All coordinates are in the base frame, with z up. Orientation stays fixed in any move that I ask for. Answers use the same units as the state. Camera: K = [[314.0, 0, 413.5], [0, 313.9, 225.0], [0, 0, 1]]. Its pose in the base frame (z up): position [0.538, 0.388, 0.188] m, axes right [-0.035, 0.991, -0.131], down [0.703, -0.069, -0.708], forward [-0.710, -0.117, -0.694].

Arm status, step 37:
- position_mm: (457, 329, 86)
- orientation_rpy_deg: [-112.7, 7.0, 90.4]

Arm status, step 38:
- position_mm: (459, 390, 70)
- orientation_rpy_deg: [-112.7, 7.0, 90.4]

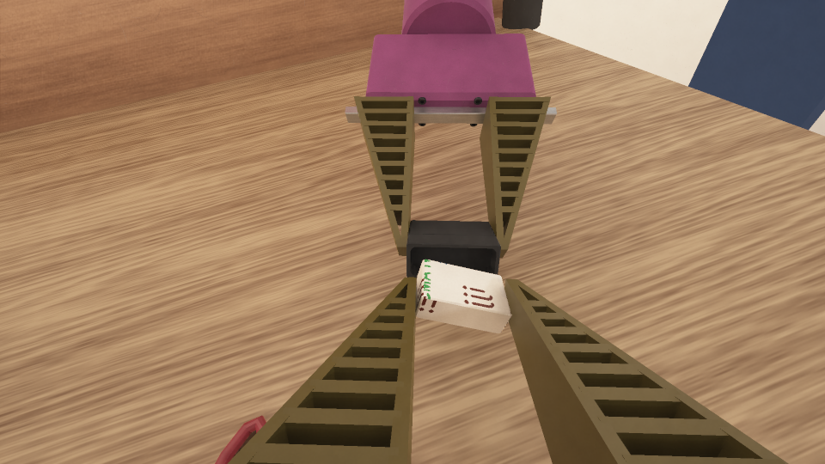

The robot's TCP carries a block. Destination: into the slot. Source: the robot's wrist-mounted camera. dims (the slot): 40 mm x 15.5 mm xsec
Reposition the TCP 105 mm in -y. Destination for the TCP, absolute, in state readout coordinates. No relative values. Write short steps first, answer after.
Now at (459, 390, 70)
Move by (0, -105, 0)
x: 459 + 0 = 459
y: 390 - 105 = 285
z: 70 + 0 = 70
Answer: (459, 285, 70)
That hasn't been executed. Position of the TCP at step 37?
(457, 329, 86)
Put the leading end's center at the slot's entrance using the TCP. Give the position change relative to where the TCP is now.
(-7, -2, 2)
